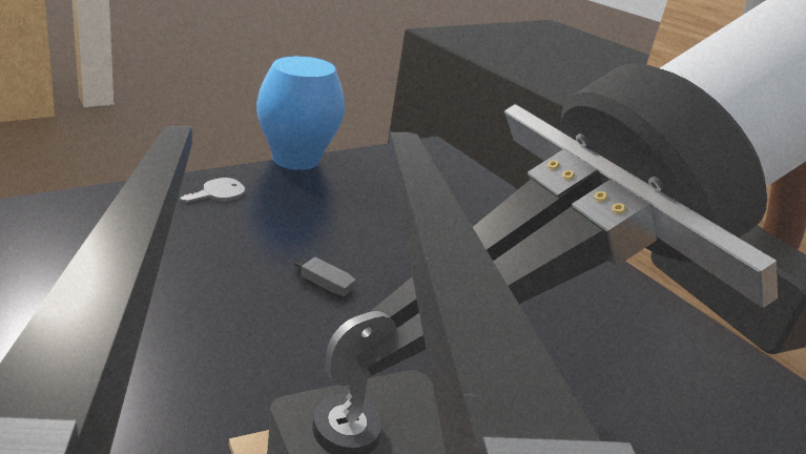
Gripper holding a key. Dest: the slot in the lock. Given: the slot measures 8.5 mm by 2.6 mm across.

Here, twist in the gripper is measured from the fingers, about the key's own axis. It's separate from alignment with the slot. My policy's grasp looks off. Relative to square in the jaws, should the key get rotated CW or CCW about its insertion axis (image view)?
CW
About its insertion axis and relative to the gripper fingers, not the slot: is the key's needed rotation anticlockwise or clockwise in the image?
clockwise
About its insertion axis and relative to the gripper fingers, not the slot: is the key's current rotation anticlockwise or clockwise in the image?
anticlockwise
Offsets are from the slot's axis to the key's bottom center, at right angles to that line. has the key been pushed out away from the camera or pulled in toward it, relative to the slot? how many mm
pulled in toward the camera, 1.1 mm
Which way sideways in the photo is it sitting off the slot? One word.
right
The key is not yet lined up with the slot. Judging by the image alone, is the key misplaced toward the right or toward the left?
Toward the right
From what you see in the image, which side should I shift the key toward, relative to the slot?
The left
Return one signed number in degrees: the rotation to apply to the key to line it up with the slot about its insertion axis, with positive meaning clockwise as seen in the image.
10
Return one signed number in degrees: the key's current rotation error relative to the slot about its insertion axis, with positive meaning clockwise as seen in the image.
-10
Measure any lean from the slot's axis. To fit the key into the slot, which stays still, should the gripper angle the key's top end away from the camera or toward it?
Angle the top end 2 degrees toward the camera.
